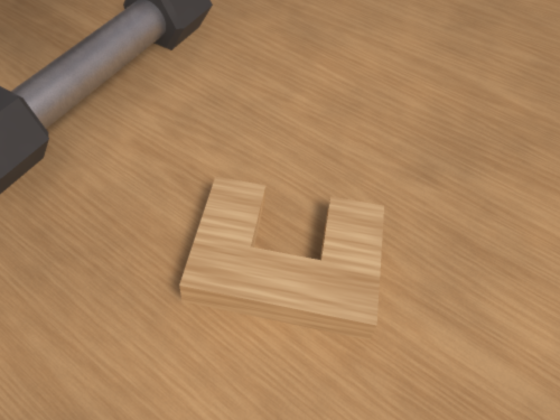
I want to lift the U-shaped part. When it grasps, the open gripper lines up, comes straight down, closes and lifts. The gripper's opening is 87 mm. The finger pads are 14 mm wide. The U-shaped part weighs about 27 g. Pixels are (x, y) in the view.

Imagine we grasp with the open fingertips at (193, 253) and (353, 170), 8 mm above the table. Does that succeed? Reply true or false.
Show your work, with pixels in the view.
Way in: a finger hits the U-shaped part at (185, 267).
Answer: false
